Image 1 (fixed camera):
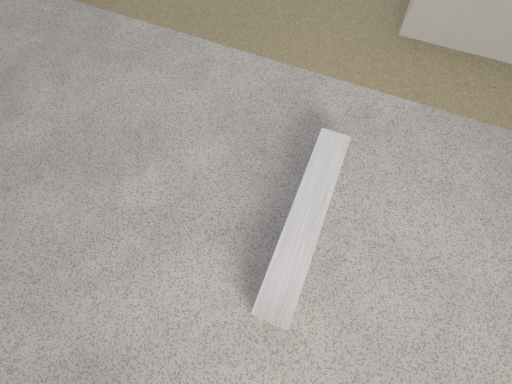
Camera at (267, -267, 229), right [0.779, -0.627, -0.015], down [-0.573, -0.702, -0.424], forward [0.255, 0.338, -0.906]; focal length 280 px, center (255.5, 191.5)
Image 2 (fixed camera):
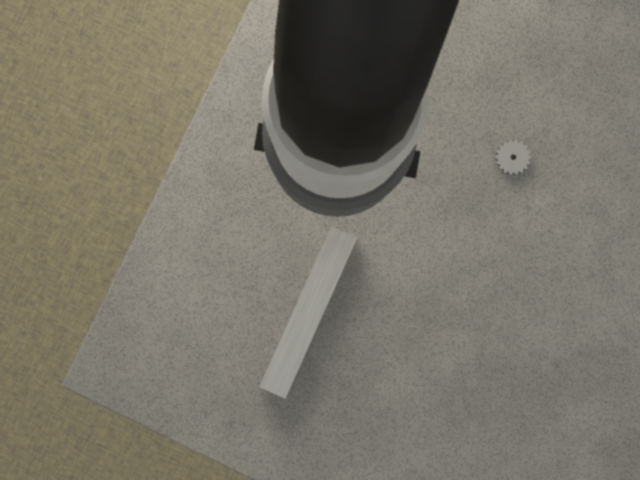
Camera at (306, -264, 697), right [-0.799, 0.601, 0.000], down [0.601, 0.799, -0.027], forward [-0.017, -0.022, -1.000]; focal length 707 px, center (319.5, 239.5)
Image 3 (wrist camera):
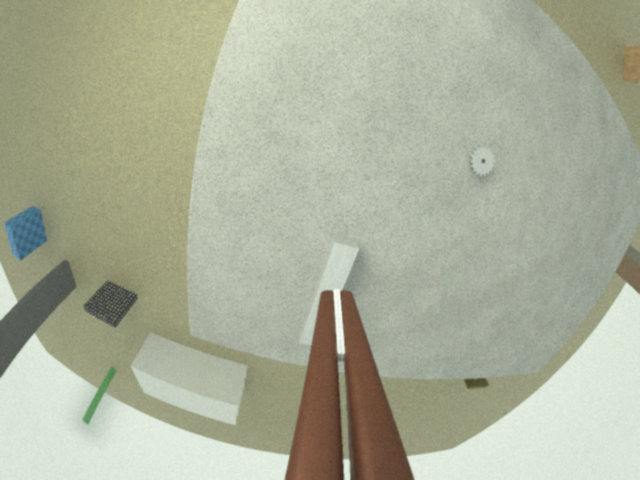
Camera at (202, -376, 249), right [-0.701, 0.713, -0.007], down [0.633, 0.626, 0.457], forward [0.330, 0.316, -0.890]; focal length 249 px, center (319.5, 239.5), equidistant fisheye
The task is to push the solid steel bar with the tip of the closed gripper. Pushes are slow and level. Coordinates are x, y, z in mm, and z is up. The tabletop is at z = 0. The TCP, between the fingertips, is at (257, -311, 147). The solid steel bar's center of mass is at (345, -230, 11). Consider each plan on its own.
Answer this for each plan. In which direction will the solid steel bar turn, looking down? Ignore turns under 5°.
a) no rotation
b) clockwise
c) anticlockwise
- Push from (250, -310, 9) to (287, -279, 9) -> a
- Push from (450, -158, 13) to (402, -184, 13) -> a
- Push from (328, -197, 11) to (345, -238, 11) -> c
